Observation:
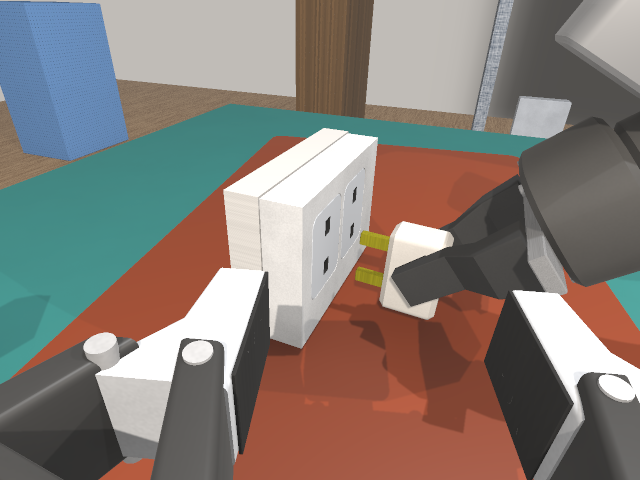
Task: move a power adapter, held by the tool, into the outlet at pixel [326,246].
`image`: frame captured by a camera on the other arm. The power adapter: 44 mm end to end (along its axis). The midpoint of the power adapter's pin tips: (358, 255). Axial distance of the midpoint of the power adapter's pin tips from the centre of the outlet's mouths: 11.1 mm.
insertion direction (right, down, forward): [-0.92, -0.22, 0.32]
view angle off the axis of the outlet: 72.4 deg
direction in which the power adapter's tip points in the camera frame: [-0.92, -0.24, 0.31]
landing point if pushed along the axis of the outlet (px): (338, 250)
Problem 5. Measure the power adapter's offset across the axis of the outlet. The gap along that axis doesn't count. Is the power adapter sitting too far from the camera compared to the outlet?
Yes
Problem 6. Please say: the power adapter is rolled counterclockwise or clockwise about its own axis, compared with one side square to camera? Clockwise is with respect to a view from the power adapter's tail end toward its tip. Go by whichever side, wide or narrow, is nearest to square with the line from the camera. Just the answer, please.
counterclockwise
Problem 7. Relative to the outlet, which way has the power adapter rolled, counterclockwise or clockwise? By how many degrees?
clockwise, 2.0 deg
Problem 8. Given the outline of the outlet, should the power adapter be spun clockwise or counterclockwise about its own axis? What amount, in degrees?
counterclockwise, 2.0 deg
